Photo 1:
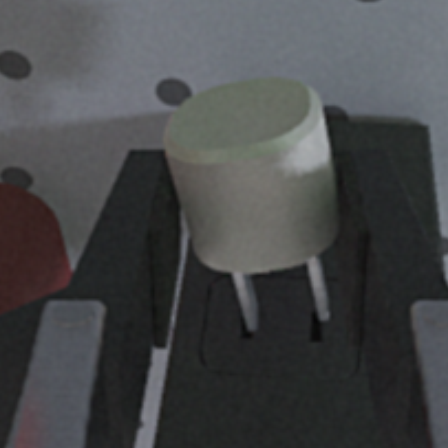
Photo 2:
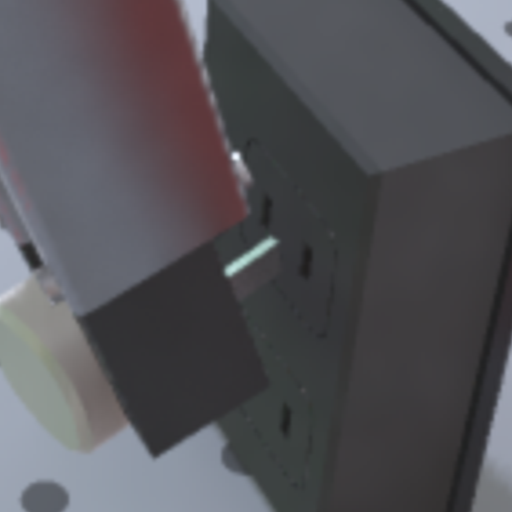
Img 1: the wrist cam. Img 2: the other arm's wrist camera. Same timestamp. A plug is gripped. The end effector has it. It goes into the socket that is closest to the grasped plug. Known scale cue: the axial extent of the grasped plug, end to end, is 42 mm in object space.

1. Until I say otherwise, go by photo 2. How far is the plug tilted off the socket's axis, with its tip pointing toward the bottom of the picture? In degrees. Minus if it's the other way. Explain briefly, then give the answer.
Tip at (251, 232)
30 mm back along its center line: (97, 338)
If it were straight, that would be at (73, 287)
The difference has a component of 56.0 px toward the bottom of the picture
At about 6.81 px/mm, that's 56.0 / 6.81 = 8.2 mm
Its tail end leans asin(8.2 / 30) = 16° that way, so its tip points toward the top of the picture
Answer: -16
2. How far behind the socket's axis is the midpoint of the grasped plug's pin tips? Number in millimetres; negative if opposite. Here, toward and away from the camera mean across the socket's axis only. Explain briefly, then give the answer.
Photo 2: tip at (251, 232), socket at (285, 238)
Photo 1: tip at (288, 314), socket at (281, 324)
Let g be the gap along the axis, d the offset away from photo 2's camera, and s the offset downward in photo 2
s ≈ -2.3 mm
In photo 2 it looks 4.7 mm out along the axis: 0.91 g + 0.42 d = 4.7
In photo 1 it looks 1.2 mm across the axis (right is positive): 0.7 d - 0.71 s = 1.2
Solving: g = 5.5 mm, d = -0.6 mm
Answer: -0.6
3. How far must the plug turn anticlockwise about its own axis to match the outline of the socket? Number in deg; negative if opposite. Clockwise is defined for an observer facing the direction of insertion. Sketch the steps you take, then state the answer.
Across its tip, its midline runs from (222, 210) to (281, 255)
Matched to the socket, that would run from (222, 208) to (282, 257)
So it's rolled about 4° anticlockwise
Answer: -4
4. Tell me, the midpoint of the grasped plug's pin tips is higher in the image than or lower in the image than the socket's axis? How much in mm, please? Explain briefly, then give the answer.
Tip at (251, 232), socket at (285, 238)
Gap along the axis ≈ 5.5 mm
Pushed straight in, it lands at (282, 223)
Its miss has a component of 14.9 px toward the top of the picture
Scale that way ≈ 6.44 px/mm
Offset = 14.9 / 6.44 = 2.3 mm
Answer: 2.3 mm higher
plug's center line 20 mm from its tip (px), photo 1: (267, 225)
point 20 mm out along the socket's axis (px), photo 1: (283, 251)
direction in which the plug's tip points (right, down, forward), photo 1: [0.19, 0.84, 0.50]
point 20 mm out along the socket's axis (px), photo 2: (170, 273)
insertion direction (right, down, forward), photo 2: [0.89, -0.24, 0.38]
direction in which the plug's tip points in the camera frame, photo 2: [0.77, -0.49, 0.40]
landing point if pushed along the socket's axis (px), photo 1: (287, 333)
